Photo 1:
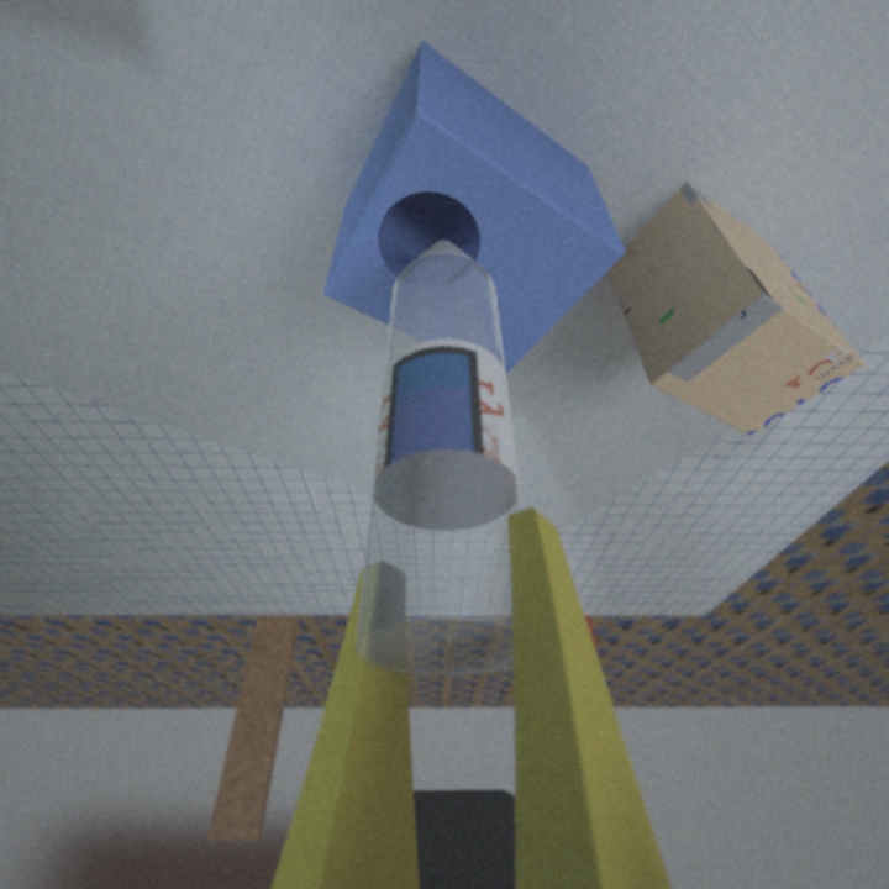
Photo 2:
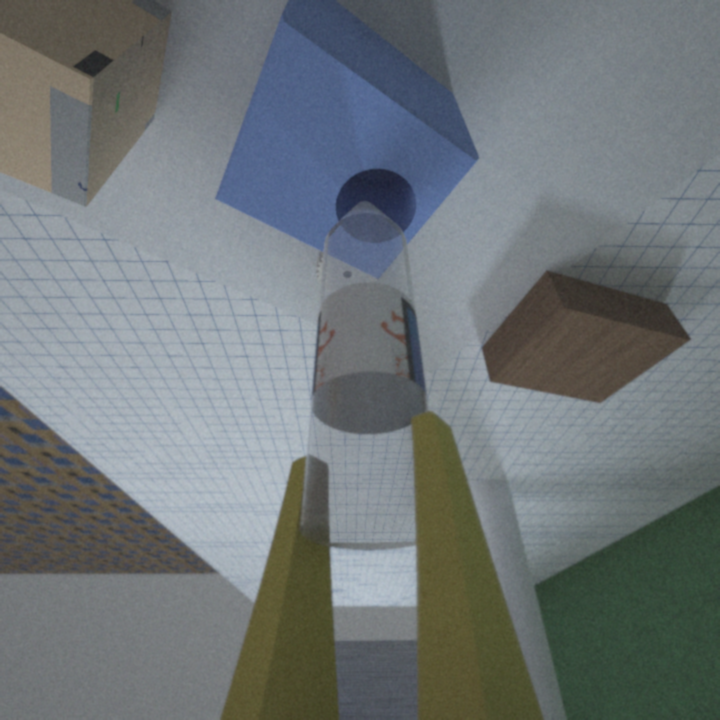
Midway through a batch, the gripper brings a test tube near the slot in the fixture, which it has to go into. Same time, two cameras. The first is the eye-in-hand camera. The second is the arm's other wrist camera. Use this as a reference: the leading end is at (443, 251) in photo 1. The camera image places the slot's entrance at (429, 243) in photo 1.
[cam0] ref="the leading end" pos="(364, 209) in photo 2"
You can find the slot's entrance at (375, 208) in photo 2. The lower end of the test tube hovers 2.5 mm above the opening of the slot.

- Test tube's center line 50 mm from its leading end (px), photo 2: (366, 302)
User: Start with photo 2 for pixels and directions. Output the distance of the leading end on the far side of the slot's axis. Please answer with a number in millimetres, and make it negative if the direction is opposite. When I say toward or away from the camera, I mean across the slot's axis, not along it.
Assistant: -1.3
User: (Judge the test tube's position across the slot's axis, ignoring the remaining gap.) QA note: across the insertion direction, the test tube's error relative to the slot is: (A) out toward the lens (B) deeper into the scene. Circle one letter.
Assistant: A
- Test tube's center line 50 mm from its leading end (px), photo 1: (444, 365)
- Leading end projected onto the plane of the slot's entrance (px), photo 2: (364, 206)
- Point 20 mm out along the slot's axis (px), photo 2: (377, 239)
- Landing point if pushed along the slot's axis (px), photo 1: (443, 246)
